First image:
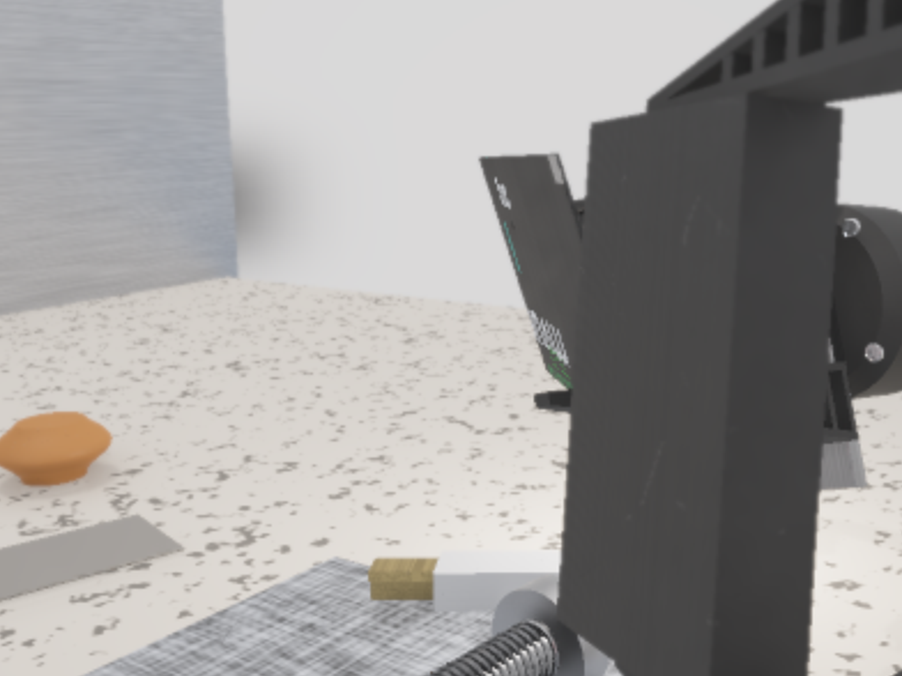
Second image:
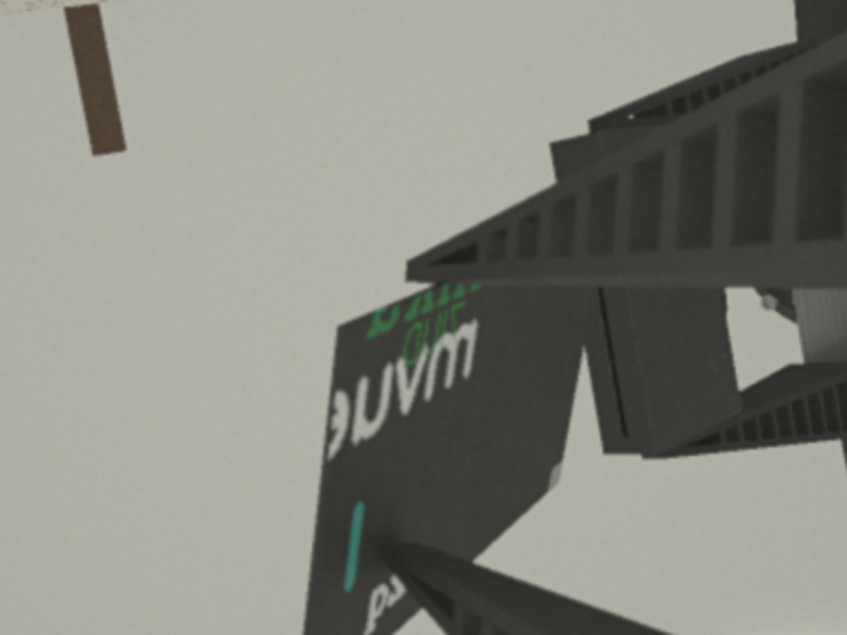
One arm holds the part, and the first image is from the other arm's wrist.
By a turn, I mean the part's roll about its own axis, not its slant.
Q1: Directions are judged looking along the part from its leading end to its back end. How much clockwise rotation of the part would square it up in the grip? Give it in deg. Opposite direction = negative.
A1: +13.0
